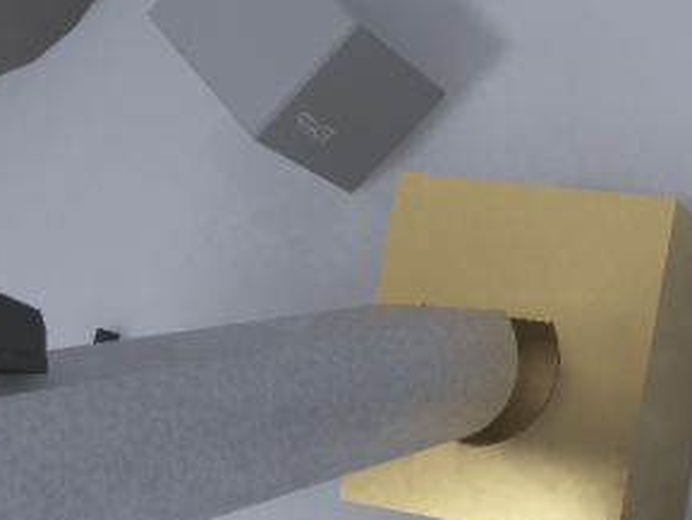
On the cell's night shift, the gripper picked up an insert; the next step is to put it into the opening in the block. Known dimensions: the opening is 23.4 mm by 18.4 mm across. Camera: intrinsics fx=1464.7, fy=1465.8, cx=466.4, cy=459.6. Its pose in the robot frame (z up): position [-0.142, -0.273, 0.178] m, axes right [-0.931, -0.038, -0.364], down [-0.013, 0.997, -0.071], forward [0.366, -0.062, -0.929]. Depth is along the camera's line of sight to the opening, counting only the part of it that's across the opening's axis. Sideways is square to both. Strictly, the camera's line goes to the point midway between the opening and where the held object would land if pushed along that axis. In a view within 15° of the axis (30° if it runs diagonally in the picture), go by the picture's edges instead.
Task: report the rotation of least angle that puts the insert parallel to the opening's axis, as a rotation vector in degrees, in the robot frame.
[14, -7, 0]
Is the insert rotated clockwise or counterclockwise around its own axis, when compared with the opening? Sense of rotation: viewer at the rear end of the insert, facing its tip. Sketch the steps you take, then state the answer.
Across its tip, its midline runs from x=441, y=420 to x=442, y=288
Matched to the opening, that would run from x=437, y=420 to x=446, y=288
So it's rolled about 4° counterclockwise
Answer: counterclockwise
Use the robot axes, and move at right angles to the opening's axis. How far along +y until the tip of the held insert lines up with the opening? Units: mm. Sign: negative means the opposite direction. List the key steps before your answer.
Move down in the image ≈ -1.0 mm, along [0.33, 0.94, 0.00]
Move farther from the camera ≈ -1.7 mm, along [0.94, -0.33, 0.00]
y: -1.0 × 0.94 + -1.7 × -0.33 = -0.4 mm
Answer: -0.4
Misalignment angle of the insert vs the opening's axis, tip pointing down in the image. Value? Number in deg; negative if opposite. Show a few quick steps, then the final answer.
Tip at x=441, y=355
50 mm back along its center line: x=212, y=404
If it were straight, that would be at x=257, y=288
The difference has a component of 125.4 px down in the image
At about 9.58 px/mm, that's 125.4 / 9.58 = 13.1 mm
Its rear end leans asin(13.1 / 50) = 15° that way, so its tip points up in the image
Answer: -15
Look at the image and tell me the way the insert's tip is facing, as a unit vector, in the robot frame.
[-0.12, -0.24, -0.96]
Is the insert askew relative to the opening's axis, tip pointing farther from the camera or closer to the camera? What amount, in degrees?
closer, 2°
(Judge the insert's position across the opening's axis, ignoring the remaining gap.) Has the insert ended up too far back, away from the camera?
Yes
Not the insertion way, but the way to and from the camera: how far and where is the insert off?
1.7 mm too far from the camera
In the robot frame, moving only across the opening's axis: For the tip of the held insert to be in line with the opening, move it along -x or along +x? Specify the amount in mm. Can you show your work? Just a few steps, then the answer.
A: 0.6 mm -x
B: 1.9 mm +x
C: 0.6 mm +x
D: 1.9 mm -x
Move down in the image ≈ -1.0 mm, along [0.33, 0.94, 0.00]
Move farther from the camera ≈ -1.7 mm, along [0.94, -0.33, 0.00]
x: -1.0 × 0.33 + -1.7 × 0.94 = -1.9 mm
Answer: D
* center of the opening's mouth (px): x=477, y=360
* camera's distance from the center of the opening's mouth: 20.5 cm
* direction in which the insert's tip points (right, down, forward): [0.47, -0.17, 0.87]
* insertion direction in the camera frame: [0.36, 0.07, 0.93]
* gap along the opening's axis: 8.5 mm
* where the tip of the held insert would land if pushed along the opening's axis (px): x=464, y=363
